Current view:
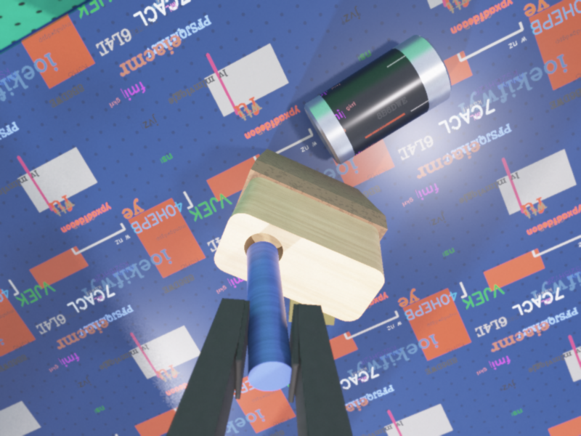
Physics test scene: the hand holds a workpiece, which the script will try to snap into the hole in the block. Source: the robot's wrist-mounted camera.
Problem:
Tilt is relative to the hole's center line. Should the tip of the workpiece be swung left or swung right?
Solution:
It should be swung right.
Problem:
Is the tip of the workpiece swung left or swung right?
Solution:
It's swung left.
